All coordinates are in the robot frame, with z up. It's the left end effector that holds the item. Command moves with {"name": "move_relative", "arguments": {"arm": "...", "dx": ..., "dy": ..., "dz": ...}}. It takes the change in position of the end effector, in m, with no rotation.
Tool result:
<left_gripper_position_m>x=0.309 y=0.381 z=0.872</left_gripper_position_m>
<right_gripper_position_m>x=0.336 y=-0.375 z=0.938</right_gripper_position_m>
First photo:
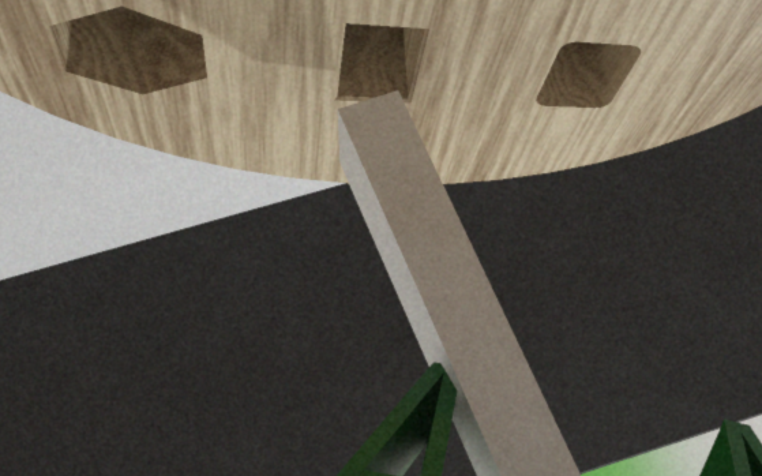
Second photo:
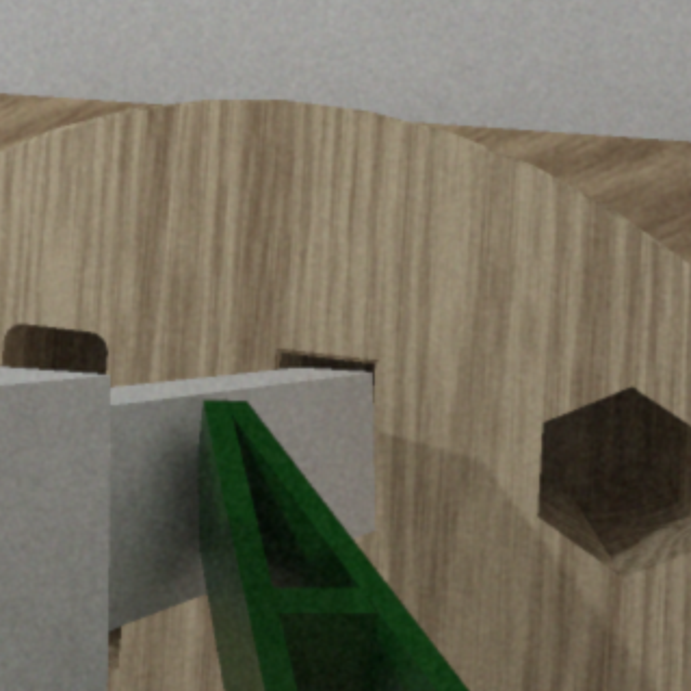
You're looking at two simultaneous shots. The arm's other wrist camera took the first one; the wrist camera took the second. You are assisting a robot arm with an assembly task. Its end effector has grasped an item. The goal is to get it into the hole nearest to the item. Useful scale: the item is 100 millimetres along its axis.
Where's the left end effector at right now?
x=0.309 y=0.381 z=0.872

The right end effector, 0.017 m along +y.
{"name": "move_relative", "arguments": {"arm": "right", "dx": 0.000, "dy": 0.017, "dz": 0.000}}
